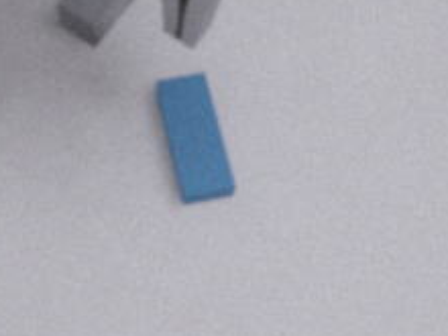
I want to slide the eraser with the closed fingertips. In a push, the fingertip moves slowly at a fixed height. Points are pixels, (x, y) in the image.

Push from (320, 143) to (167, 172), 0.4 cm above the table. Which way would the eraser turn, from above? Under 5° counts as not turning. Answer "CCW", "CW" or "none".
CW
